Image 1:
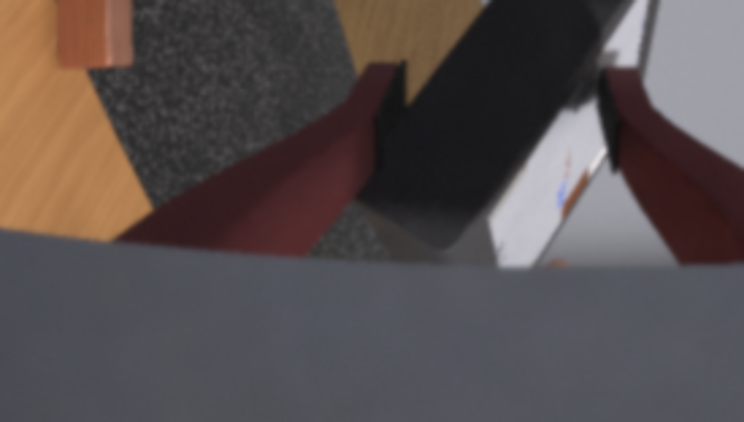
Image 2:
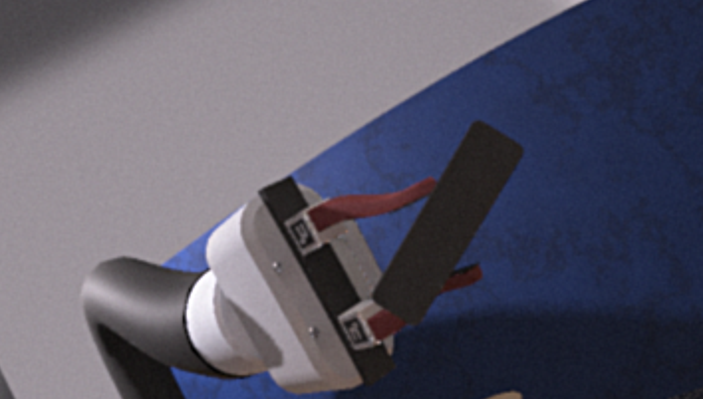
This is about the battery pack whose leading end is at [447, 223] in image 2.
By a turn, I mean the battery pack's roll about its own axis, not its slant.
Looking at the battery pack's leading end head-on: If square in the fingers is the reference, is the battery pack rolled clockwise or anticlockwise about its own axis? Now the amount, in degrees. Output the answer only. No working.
Anticlockwise, 32 degrees
